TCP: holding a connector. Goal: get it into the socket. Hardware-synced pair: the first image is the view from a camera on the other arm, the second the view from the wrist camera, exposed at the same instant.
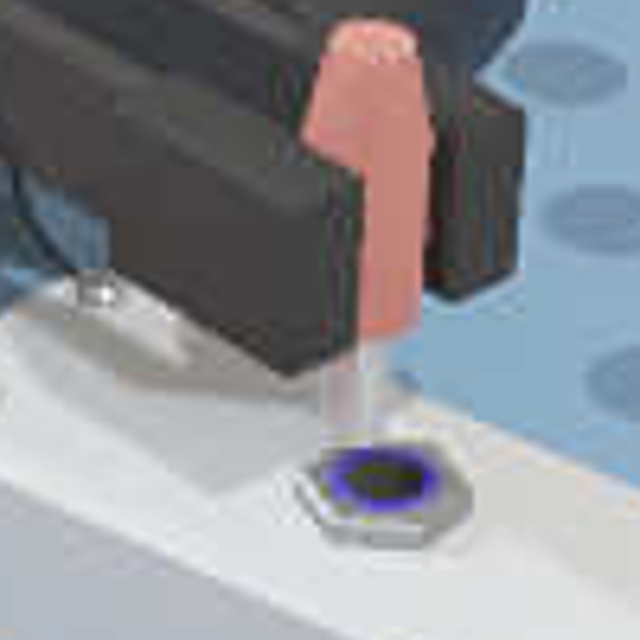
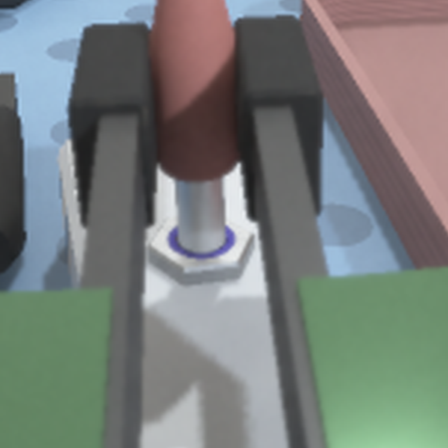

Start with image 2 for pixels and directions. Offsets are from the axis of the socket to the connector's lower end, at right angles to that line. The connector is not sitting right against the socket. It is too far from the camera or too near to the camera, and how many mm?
Too near to the camera, by 3.7 mm.
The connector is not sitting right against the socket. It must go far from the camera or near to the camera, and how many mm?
Far from the camera, by 3.7 mm.
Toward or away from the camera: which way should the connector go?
Away from the camera
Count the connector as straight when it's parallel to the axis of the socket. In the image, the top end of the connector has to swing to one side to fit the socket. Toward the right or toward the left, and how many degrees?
Toward the right, 2°
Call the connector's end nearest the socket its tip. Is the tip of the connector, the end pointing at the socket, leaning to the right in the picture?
Yes
